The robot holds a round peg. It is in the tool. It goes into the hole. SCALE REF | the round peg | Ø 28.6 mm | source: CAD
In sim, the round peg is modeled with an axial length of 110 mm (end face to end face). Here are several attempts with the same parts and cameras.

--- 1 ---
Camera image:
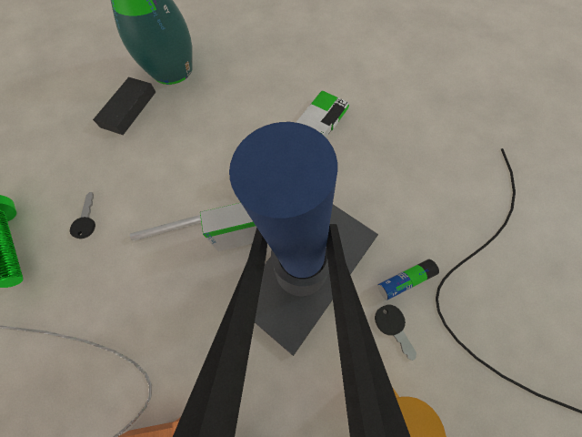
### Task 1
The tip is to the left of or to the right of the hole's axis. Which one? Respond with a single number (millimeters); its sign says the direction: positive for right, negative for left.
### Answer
0
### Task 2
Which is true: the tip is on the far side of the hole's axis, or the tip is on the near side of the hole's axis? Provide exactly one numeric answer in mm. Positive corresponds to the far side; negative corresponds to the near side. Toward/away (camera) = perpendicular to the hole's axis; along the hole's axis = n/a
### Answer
-4
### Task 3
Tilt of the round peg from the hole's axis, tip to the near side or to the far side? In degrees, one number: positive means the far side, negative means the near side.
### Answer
4.1
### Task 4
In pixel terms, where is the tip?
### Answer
(302, 255)

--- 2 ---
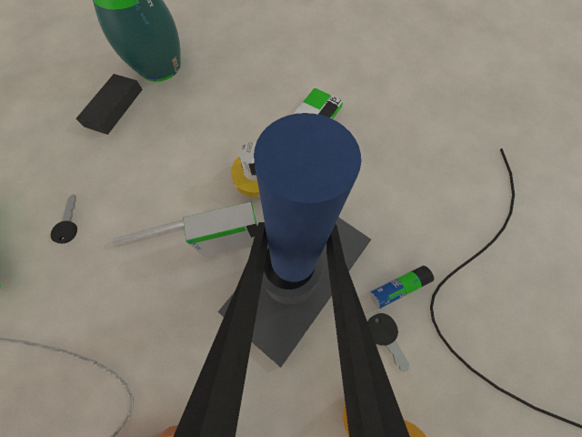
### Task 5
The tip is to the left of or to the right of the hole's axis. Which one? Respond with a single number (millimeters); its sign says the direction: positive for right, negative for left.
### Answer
3
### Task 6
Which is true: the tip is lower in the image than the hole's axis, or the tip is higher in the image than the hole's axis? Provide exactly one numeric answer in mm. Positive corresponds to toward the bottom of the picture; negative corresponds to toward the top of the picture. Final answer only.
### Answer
-2
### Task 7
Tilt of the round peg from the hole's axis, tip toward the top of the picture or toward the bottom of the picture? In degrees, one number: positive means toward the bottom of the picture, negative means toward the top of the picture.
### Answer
0.3
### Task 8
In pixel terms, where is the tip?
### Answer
(293, 259)

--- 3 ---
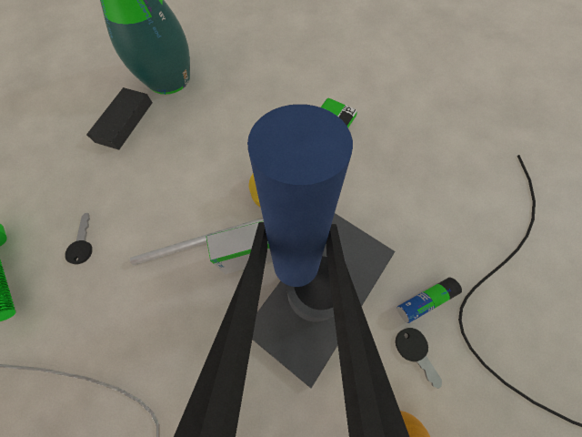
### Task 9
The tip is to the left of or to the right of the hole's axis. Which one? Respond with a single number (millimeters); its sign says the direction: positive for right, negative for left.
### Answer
-15
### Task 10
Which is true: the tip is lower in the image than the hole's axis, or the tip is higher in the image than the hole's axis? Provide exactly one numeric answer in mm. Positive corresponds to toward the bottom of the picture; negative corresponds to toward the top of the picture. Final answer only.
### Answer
-11
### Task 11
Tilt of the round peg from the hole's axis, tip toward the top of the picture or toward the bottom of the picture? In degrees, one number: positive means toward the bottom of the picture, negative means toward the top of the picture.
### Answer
3.7
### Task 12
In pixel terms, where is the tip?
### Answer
(296, 264)

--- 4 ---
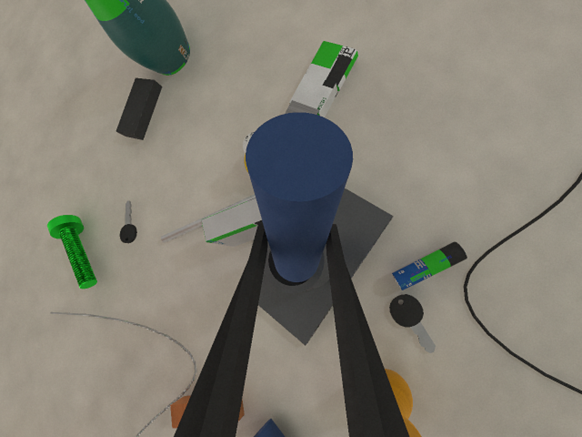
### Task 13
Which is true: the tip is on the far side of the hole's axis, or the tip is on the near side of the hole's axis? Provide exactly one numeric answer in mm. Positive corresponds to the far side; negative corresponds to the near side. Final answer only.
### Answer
-5
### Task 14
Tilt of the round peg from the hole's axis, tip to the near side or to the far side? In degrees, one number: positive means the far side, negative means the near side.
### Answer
14.9
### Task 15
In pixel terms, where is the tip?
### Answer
(296, 259)

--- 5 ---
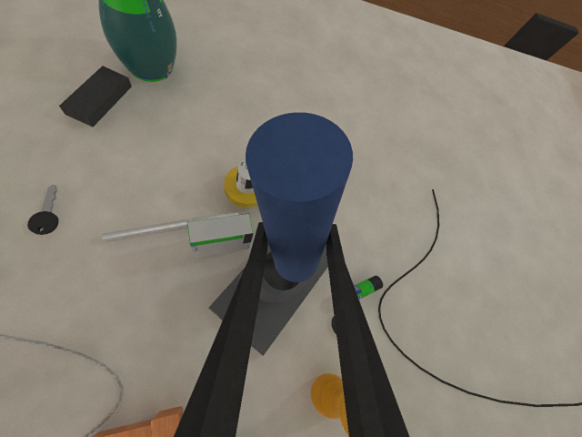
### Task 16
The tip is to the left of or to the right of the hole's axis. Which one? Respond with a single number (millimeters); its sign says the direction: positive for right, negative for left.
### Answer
0
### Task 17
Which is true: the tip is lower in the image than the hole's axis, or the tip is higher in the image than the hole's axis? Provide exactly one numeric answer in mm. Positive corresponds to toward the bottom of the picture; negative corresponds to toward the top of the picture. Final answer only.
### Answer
4
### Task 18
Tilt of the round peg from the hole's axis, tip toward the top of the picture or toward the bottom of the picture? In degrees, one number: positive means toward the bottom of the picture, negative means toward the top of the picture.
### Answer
0.2
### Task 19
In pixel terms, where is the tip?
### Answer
(296, 259)

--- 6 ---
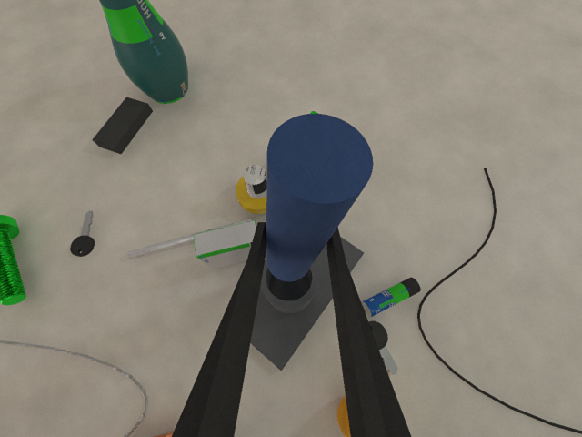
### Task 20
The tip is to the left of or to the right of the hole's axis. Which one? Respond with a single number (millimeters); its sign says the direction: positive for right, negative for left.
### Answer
0
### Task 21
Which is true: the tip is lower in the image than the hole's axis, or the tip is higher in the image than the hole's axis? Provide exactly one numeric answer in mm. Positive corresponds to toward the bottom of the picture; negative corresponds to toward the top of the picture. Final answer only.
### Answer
-6
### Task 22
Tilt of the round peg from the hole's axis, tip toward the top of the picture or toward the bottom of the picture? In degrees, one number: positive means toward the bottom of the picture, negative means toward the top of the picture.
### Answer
-0.3
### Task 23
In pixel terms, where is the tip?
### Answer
(288, 259)

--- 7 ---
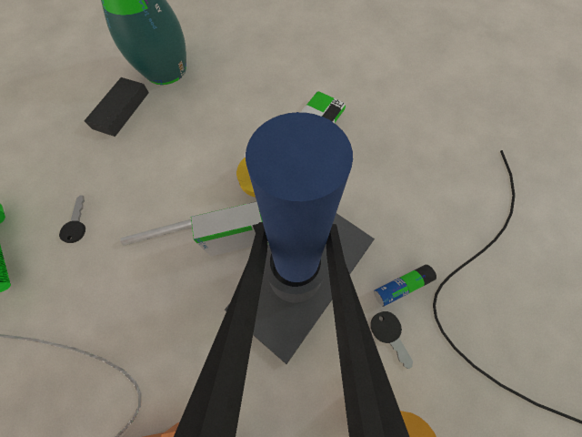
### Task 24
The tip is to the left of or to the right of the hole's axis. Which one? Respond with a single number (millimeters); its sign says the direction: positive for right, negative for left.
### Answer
1
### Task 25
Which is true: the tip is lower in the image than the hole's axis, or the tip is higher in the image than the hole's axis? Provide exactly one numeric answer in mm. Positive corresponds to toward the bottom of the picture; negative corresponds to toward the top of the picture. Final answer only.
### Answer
1
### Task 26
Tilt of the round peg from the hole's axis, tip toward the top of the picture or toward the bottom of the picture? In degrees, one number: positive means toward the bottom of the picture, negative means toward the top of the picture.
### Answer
0.0
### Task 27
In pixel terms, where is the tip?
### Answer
(296, 259)

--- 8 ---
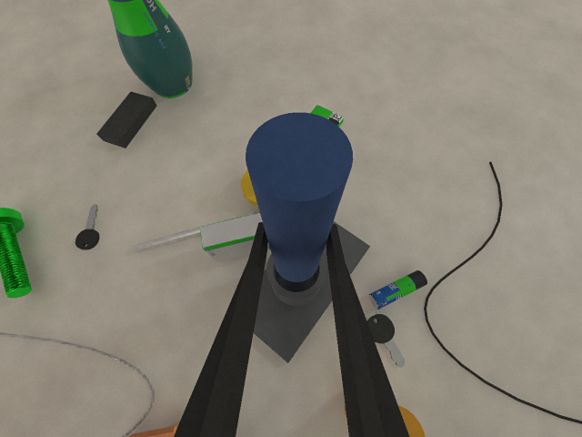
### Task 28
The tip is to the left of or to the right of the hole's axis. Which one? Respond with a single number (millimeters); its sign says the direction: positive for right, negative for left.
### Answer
0
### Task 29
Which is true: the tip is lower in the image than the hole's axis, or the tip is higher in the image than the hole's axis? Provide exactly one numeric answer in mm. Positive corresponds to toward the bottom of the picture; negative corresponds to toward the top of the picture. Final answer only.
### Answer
0
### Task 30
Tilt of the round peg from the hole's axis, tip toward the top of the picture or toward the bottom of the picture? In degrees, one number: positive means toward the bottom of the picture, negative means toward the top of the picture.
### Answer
0.0
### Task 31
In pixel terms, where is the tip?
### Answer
(296, 259)
